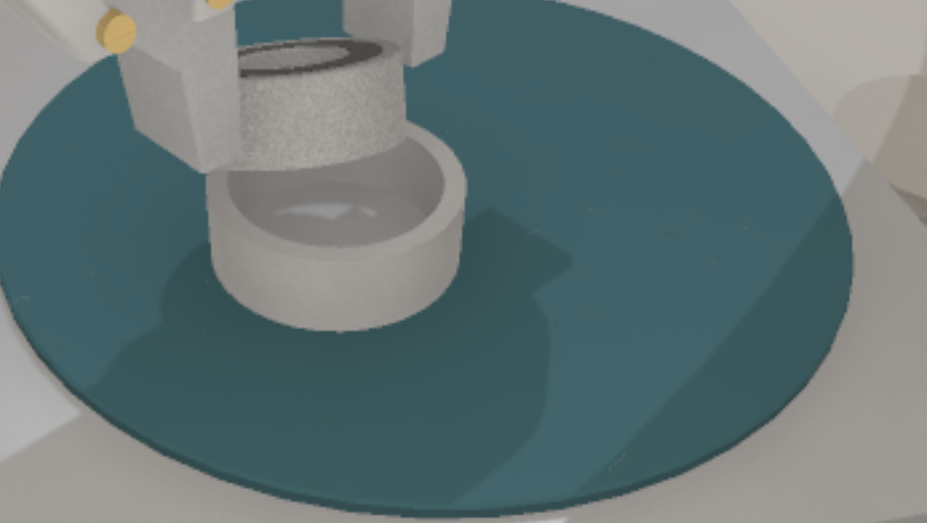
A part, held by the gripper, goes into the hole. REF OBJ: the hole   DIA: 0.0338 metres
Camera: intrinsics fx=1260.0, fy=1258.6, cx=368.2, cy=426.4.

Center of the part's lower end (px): x=298, y=142
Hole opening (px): x=336, y=179
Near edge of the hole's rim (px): x=337, y=247
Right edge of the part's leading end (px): x=407, y=131
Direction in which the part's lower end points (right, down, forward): [0.09, 0.90, 0.43]
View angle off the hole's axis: 54.6°
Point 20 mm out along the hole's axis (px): x=336, y=64
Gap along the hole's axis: 7.1 mm
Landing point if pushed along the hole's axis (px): x=298, y=181
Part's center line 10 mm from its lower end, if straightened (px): x=296, y=83
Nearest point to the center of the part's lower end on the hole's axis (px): x=336, y=140
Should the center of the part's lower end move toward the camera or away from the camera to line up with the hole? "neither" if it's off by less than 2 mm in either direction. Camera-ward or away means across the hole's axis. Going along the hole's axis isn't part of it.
neither
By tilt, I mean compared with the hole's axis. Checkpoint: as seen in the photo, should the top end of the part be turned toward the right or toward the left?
right
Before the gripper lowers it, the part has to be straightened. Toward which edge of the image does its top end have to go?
Right
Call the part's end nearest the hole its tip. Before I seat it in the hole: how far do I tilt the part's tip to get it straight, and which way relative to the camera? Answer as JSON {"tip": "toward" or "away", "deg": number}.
{"tip": "away", "deg": 21.0}
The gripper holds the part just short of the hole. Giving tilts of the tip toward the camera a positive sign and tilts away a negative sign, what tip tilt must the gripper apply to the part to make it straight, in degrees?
-21.0°
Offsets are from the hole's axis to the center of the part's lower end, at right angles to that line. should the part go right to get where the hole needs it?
yes
